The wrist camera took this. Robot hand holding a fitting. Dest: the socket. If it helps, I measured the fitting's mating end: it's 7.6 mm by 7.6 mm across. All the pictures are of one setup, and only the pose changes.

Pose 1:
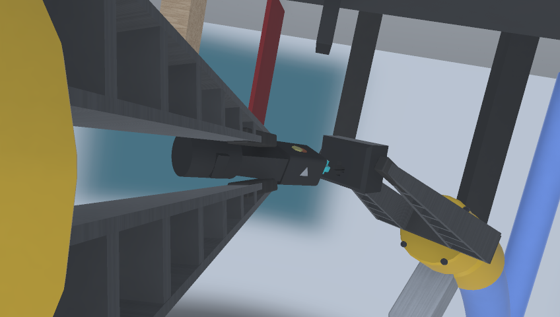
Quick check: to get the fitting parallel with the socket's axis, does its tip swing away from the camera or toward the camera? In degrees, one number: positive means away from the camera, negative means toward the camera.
-1
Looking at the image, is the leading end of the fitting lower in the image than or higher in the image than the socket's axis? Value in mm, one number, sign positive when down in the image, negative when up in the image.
-1.4
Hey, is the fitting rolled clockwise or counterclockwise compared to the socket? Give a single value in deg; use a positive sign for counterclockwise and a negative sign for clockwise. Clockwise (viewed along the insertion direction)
-15
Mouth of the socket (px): (338, 168)

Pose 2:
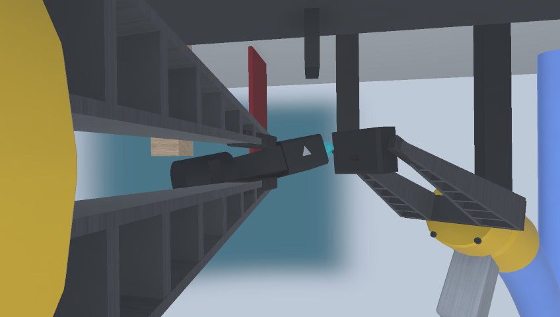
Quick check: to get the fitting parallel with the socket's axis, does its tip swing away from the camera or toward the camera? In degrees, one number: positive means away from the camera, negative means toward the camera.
+4
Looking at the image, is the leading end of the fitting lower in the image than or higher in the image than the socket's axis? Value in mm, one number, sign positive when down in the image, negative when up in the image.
-6.2
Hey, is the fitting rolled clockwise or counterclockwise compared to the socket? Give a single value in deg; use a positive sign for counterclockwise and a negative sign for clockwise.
+12
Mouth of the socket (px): (353, 157)

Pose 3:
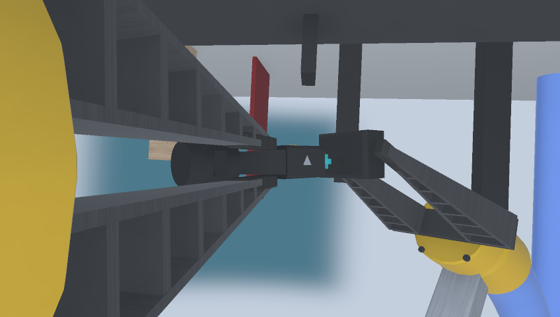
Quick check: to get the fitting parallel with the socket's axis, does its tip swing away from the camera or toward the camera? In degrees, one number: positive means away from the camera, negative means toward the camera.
0
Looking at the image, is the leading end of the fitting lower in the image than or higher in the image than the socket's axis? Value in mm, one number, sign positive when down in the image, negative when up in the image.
0.0
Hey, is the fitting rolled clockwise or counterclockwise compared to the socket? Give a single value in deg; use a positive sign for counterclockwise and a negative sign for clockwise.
0
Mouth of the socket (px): (339, 161)

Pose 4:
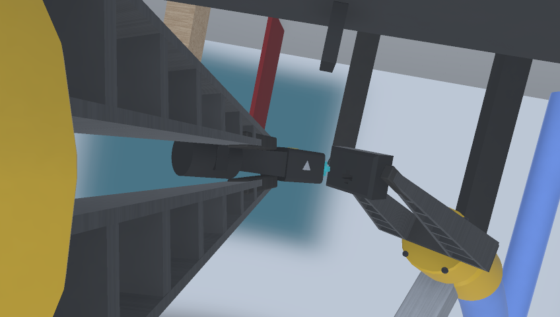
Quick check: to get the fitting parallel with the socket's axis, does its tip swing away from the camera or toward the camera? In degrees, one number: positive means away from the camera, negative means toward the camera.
-1
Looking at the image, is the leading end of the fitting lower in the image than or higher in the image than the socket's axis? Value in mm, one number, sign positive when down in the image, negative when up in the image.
-4.3
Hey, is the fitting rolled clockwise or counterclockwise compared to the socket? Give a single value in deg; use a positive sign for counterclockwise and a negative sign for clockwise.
+6
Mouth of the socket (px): (346, 176)

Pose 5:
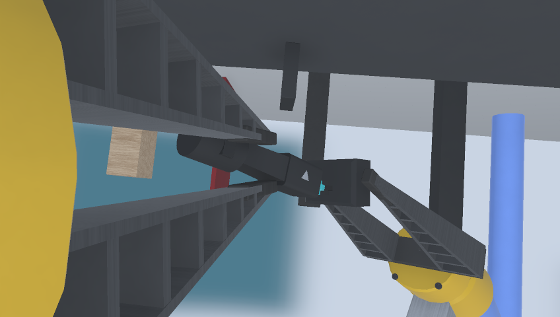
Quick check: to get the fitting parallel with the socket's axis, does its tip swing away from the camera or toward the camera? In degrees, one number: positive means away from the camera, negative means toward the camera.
0
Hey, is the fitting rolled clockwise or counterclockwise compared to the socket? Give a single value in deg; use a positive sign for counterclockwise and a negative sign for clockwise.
-1
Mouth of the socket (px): (326, 188)

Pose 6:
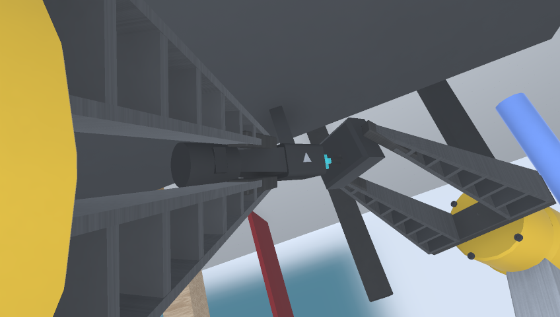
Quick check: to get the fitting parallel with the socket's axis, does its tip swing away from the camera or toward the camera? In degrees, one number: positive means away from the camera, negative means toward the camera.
0
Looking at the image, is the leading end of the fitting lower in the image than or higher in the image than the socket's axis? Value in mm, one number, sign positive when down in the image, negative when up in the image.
+0.9
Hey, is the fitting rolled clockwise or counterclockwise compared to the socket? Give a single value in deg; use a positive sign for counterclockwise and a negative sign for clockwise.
-20
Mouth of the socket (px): (336, 160)

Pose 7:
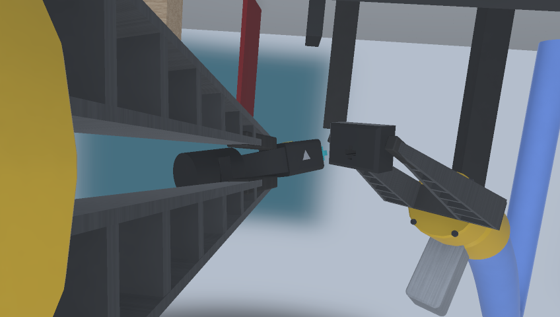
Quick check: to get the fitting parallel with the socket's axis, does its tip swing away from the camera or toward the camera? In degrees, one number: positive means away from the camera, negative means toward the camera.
-2
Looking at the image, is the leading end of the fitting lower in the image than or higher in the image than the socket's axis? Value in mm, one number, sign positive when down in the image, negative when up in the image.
-1.4
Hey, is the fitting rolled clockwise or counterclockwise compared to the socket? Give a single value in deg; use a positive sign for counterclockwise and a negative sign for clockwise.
+13
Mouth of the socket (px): (350, 152)

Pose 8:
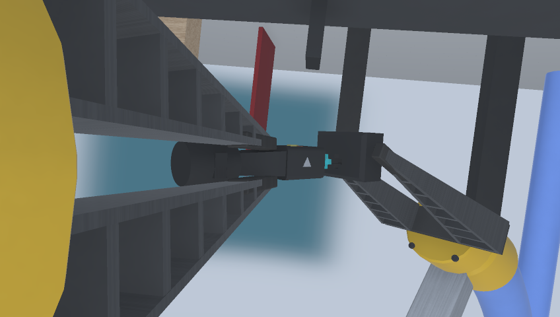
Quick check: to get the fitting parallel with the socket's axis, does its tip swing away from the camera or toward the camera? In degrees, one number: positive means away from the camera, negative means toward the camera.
0
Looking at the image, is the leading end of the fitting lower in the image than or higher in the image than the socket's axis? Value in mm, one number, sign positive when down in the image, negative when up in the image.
0.0
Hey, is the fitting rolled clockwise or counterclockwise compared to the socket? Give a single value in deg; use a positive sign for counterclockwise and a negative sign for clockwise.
0
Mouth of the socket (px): (336, 161)
